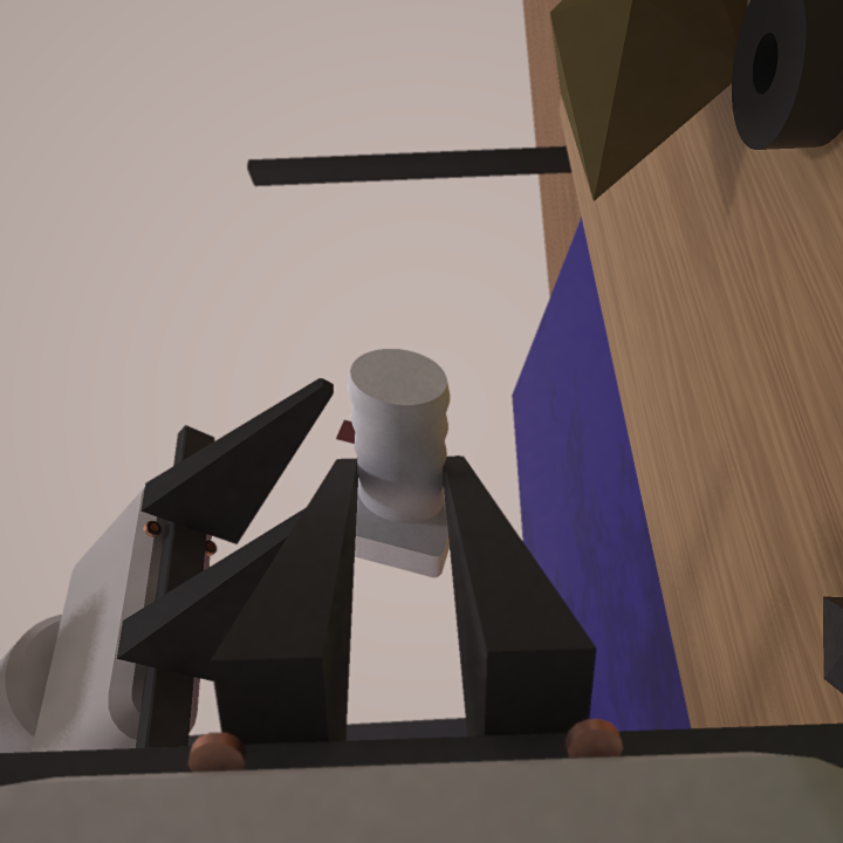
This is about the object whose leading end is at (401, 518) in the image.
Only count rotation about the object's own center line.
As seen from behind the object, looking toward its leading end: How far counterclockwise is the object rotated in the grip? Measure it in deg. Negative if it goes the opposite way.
-18
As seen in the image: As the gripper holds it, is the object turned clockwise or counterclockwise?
Clockwise
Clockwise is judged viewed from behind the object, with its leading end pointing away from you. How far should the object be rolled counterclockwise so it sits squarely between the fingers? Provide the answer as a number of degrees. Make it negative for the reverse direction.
18
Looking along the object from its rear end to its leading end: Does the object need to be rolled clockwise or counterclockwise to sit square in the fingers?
Counterclockwise
